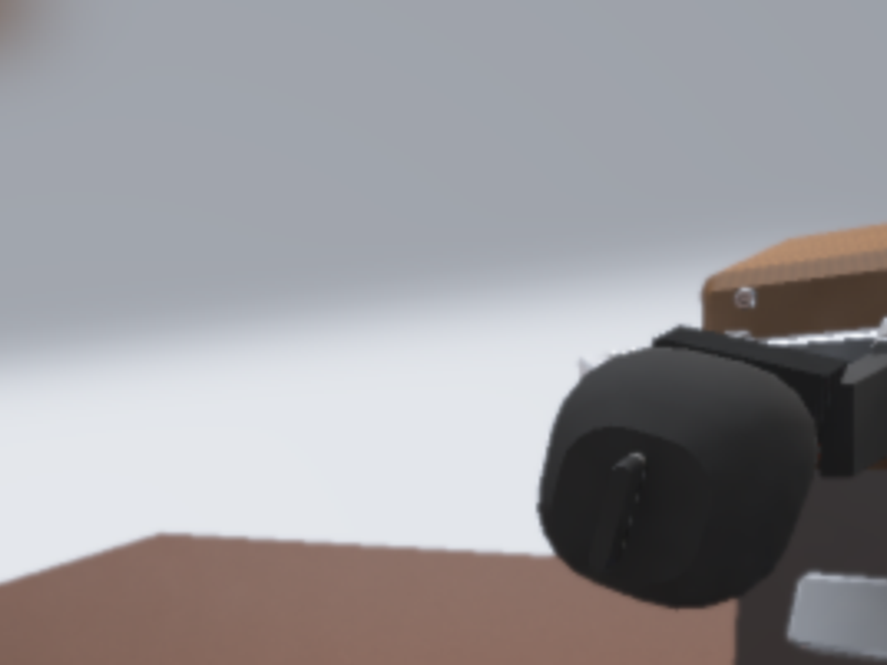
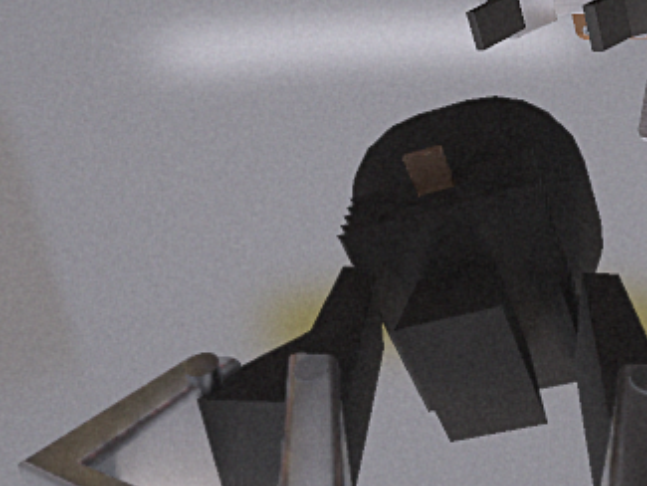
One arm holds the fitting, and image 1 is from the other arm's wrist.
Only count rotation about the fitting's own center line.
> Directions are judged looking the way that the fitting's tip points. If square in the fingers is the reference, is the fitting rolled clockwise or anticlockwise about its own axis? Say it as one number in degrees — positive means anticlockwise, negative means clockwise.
18.8

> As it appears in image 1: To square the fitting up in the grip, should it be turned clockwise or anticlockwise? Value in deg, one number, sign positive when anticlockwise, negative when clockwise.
18.8
